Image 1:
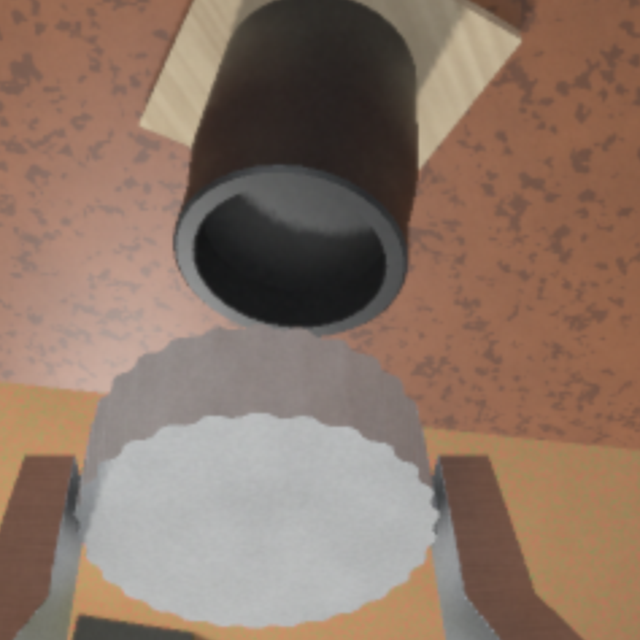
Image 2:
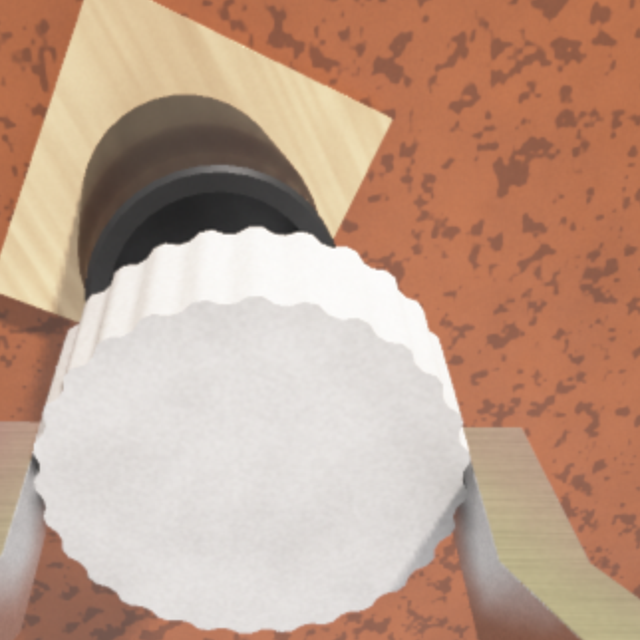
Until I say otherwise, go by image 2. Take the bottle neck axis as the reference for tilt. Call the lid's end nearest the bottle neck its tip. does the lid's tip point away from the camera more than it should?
no
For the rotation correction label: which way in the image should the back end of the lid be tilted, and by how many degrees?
Right, 10°
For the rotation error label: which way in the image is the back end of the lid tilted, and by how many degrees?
Left, 10°
